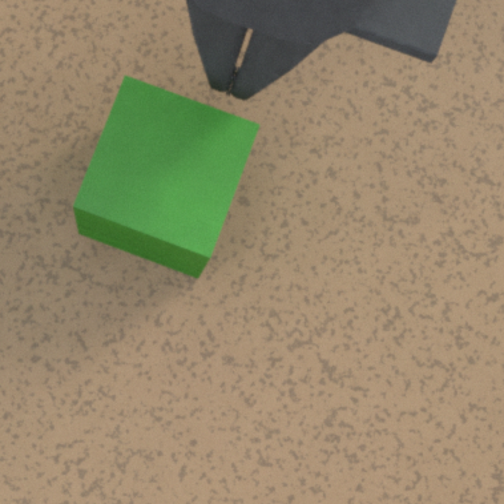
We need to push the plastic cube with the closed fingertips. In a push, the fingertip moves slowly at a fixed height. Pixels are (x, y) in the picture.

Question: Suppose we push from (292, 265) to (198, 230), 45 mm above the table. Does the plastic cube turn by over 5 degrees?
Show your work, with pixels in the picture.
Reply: In the picture, it goes mostly left.
The center of mass is at (163, 182). Projected to the push's height, it's at (166, 170).
The push's line passes below the center of mass.
Pushing left, below the center of mass, turns it clockwise.
Answer: Yes
